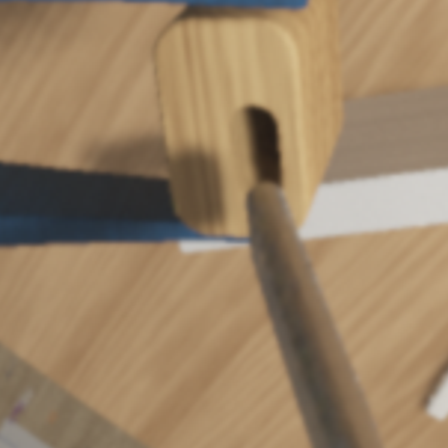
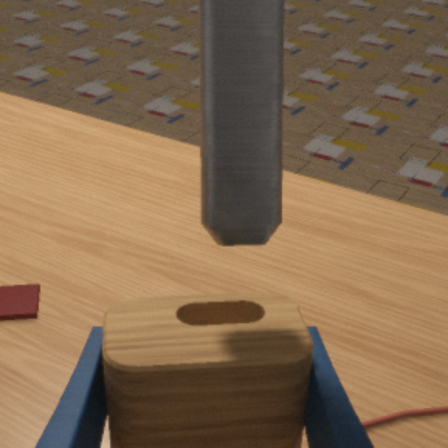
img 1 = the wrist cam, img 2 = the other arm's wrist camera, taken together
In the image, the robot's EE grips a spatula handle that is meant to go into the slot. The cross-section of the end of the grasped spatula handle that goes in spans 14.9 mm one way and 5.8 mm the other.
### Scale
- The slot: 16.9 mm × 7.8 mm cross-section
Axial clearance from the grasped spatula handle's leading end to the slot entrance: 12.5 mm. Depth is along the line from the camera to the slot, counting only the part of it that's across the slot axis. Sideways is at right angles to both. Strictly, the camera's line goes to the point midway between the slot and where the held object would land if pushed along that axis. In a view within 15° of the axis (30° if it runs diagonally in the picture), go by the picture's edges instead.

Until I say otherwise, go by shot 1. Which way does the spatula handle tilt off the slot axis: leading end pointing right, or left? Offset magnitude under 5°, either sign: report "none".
Left

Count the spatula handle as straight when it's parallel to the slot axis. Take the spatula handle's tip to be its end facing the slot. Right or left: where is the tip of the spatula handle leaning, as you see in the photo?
left

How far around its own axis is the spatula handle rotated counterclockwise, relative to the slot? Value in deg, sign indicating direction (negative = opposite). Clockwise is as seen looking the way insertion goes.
0

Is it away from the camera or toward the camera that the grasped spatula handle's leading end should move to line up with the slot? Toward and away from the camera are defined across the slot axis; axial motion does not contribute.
Toward

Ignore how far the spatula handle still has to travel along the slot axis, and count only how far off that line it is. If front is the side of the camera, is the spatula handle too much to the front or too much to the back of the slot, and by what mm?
Too much to the back, 1.9 mm.
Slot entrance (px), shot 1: (257, 154)
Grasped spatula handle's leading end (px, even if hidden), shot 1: (263, 215)
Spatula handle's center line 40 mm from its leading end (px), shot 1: (321, 379)
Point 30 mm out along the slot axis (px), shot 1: (206, 252)
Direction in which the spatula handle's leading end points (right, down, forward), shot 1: [-0.34, -0.45, 0.82]
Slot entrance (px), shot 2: (220, 312)
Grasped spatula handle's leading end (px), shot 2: (241, 244)
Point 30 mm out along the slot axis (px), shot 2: (225, 162)
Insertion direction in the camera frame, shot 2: [-0.01, 0.85, 0.53]
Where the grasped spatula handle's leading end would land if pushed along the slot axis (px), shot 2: (239, 301)
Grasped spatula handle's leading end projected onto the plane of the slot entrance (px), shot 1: (280, 177)
